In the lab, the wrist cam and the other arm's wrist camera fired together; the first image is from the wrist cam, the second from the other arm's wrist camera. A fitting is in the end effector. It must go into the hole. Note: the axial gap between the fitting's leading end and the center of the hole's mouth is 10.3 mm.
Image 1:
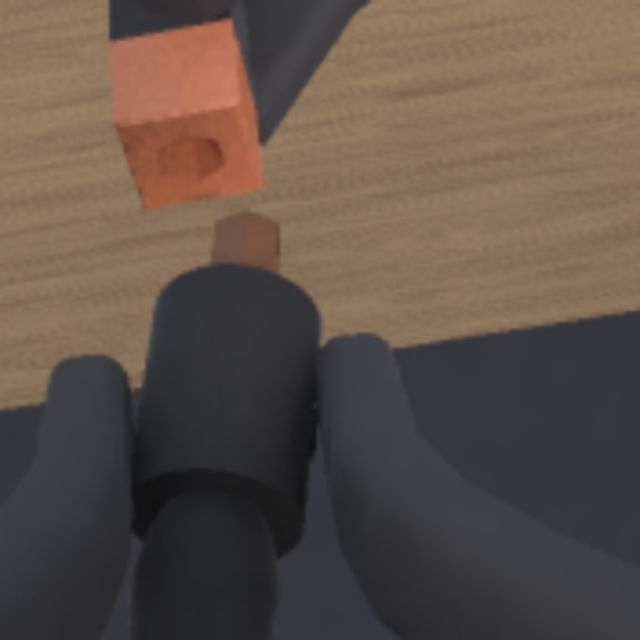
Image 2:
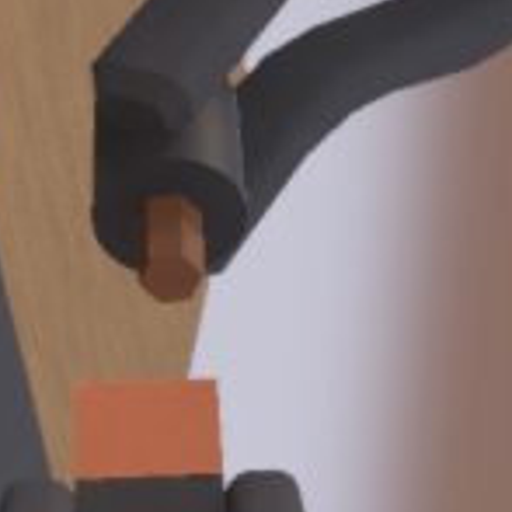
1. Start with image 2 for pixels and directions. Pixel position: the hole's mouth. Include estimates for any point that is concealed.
(147, 417)
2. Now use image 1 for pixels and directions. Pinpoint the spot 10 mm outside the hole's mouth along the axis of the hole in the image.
(197, 257)
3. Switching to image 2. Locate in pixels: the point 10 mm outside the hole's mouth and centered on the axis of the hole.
(144, 319)
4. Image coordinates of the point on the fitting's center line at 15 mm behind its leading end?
(167, 170)
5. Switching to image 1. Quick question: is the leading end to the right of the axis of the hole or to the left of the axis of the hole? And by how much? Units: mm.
3.9 mm right
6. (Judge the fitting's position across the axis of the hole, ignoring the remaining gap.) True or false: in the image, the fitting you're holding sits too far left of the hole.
False
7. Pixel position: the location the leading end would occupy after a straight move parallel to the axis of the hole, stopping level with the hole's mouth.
(238, 130)
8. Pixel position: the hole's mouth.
(190, 159)
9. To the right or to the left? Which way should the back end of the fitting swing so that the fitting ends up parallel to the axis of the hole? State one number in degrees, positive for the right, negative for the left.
9
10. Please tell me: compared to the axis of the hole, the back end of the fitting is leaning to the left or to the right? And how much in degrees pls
9 degrees left
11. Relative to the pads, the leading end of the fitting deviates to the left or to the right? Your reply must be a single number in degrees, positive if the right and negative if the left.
9
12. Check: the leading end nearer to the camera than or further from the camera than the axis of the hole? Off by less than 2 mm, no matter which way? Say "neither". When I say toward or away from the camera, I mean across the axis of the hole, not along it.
nearer
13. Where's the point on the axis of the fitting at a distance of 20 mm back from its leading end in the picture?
(220, 460)
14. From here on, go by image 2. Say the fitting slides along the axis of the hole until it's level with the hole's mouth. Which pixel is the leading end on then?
(176, 381)
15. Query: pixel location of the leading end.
(171, 280)
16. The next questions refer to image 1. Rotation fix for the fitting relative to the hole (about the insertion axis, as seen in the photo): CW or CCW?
CCW
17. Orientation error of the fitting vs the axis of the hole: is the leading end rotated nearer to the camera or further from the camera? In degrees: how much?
1 degree nearer
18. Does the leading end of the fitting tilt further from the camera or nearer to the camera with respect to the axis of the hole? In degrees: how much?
1 degree nearer
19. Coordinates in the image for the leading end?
(248, 231)
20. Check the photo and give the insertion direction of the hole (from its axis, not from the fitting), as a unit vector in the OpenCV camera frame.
[-0.05, -0.79, 0.61]
